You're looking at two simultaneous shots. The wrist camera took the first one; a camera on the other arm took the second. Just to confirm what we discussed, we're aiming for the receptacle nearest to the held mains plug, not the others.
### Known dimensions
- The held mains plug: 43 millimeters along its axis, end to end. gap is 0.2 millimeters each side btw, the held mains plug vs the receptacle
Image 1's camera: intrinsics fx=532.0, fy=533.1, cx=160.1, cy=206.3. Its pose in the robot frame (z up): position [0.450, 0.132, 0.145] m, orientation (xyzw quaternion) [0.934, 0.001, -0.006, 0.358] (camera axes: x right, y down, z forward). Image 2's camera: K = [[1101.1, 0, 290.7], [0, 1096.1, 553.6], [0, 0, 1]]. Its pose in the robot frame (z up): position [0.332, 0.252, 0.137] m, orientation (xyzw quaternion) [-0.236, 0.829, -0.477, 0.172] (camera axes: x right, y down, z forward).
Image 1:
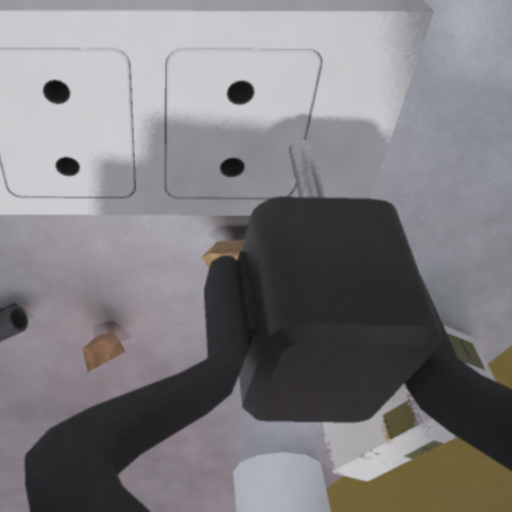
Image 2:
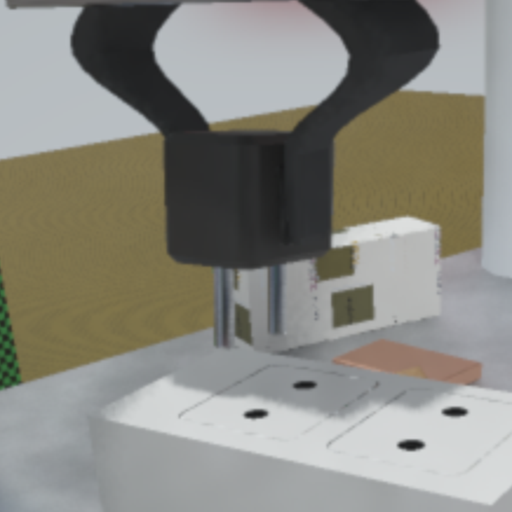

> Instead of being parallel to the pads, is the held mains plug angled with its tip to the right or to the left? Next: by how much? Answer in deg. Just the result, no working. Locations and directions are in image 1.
1.0° left
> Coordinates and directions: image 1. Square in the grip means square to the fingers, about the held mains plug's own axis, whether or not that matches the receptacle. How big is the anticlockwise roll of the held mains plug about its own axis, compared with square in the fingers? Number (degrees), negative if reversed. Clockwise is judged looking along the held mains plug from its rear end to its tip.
4.3
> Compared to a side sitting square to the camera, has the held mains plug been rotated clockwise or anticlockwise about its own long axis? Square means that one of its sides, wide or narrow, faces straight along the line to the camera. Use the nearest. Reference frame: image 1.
clockwise
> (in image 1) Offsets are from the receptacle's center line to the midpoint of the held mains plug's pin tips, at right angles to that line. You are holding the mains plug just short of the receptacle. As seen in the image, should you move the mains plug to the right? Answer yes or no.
No
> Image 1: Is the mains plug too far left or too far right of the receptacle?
right
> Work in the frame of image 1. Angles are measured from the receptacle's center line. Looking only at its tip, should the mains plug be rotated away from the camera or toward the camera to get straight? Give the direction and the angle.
Away from the camera, 7.4°
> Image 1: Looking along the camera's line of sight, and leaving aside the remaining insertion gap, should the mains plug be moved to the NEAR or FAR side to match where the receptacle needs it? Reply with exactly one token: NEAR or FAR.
NEAR
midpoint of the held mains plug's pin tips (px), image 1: x=289, y=180
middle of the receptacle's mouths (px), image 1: x=236, y=132
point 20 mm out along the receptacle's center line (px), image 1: x=246, y=193
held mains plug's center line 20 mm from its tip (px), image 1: x=306, y=261
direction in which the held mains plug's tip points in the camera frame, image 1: [0.01, -0.76, 0.65]
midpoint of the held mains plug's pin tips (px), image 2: x=251, y=340
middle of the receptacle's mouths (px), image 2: x=281, y=399
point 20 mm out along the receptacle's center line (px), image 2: x=275, y=309
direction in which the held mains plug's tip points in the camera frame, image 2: [-0.01, 0.92, 0.39]
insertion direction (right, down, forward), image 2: [0.06, 0.87, 0.49]
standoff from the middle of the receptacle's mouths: 11 mm
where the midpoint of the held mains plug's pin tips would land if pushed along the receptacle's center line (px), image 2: x=255, y=385
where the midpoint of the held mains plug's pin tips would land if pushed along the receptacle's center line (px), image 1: x=281, y=150
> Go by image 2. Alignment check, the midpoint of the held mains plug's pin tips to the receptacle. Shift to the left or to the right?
right
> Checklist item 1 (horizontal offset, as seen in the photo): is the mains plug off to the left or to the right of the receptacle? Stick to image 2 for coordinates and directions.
Left
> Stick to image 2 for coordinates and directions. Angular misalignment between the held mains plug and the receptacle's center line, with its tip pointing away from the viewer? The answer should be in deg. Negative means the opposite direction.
-6.3
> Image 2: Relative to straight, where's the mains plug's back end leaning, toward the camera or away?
It's leaning away from the camera.
